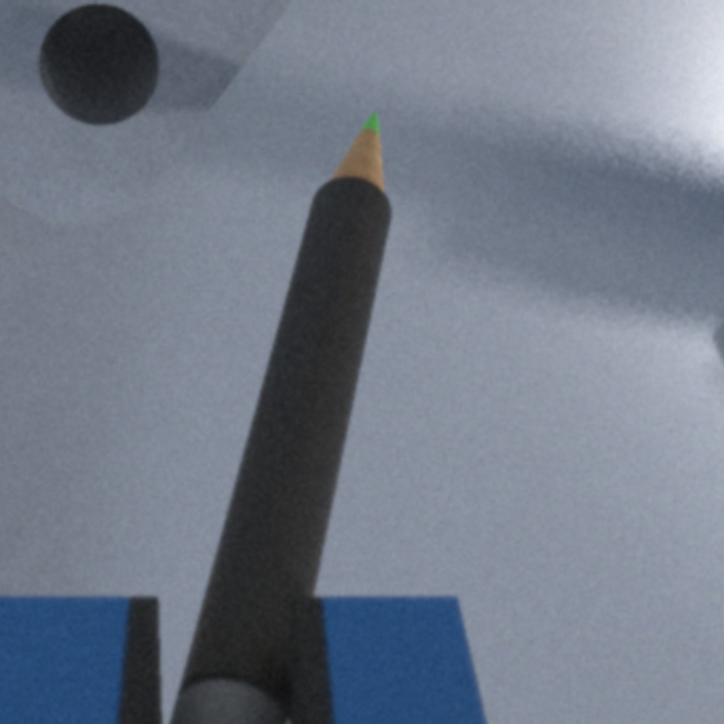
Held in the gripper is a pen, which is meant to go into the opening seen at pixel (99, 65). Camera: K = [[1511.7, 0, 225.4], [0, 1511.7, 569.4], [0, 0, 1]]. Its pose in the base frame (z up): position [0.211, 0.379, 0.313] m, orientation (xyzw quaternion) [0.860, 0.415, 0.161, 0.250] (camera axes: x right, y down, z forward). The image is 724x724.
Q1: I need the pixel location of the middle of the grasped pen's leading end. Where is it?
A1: (373, 116)
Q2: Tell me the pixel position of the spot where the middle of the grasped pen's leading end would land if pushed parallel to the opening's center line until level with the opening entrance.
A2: (373, 116)
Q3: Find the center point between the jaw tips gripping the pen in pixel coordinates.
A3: (225, 696)
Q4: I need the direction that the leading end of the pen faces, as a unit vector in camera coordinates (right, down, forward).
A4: [0.19, -0.71, 0.68]
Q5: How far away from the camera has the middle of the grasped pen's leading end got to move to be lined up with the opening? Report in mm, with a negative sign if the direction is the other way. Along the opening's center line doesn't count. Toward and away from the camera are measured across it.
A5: -16.0
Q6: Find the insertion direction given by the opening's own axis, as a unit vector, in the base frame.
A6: [0.00, 0.00, -1.00]
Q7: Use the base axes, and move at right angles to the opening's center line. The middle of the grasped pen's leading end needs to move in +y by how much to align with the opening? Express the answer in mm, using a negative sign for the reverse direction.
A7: -24.1
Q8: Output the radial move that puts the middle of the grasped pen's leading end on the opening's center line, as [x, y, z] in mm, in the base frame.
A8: [-27.5, -24.1, 0.0]
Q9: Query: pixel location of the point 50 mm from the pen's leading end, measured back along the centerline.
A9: (318, 347)
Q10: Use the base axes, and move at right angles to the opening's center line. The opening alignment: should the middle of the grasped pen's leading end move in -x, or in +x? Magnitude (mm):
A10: -x, 27.5 mm
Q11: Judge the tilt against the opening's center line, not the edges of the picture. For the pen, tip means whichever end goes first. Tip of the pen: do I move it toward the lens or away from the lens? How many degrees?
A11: Away from the lens, 8°
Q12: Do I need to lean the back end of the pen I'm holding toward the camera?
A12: Yes.
